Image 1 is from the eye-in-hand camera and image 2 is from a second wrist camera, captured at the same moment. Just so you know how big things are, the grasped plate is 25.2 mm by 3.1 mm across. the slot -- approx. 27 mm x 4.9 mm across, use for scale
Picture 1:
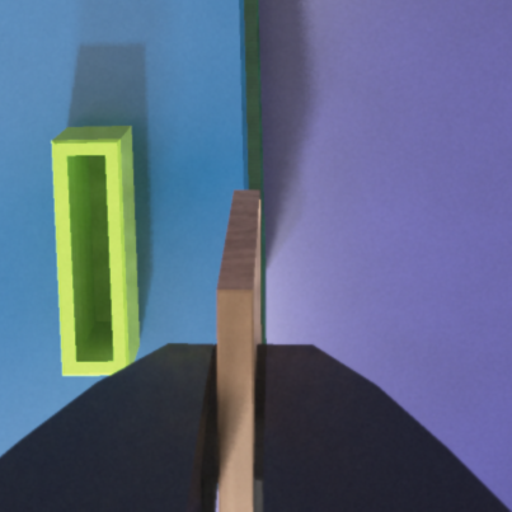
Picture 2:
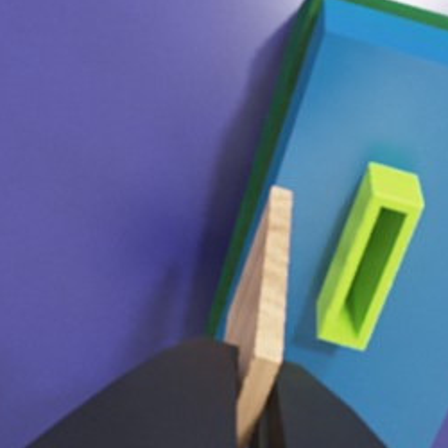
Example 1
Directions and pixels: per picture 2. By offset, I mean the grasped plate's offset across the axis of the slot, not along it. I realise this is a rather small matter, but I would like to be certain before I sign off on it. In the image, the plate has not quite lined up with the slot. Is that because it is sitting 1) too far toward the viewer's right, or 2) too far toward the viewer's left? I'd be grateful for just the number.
2
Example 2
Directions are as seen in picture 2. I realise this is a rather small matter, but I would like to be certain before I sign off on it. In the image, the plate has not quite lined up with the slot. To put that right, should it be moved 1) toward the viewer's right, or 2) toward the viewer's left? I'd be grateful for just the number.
1
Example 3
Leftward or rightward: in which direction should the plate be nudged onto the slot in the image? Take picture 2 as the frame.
Rightward
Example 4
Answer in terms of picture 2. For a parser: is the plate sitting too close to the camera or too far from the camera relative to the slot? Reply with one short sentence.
It is too close to the camera.
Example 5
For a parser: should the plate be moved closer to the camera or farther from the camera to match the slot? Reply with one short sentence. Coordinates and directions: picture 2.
It should be moved farther from the camera.
